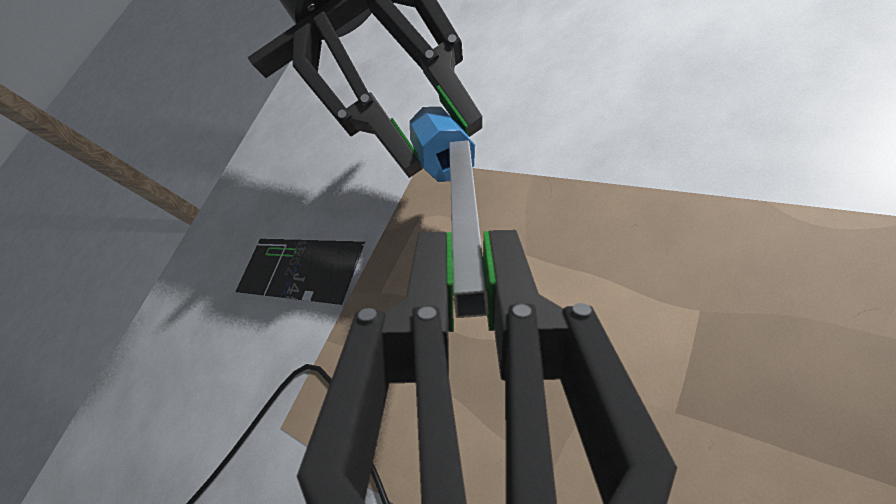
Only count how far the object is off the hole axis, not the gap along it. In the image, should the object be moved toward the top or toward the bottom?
Bottom
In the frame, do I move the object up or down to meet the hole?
down
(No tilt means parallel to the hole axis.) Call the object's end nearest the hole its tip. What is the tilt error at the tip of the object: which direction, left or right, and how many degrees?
Right, 10°
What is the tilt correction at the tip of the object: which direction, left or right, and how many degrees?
Left, 10°
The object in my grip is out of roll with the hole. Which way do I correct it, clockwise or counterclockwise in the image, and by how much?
Counterclockwise, by 15°.
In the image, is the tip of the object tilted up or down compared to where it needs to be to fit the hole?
up
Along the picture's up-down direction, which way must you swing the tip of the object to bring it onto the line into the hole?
Downward
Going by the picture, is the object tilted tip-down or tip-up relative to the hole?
tip-up
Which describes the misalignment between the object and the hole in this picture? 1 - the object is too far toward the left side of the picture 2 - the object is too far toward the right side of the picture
2
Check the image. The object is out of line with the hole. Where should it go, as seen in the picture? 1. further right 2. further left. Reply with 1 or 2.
2
